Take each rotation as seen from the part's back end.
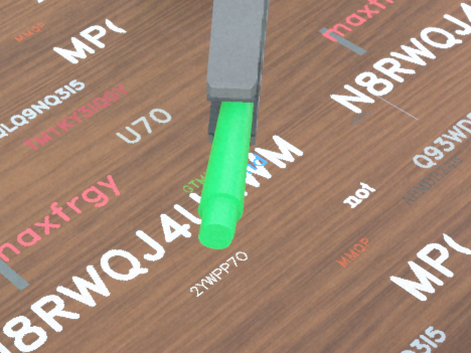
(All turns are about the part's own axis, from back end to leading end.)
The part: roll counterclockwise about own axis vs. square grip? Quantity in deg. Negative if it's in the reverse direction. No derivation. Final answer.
14
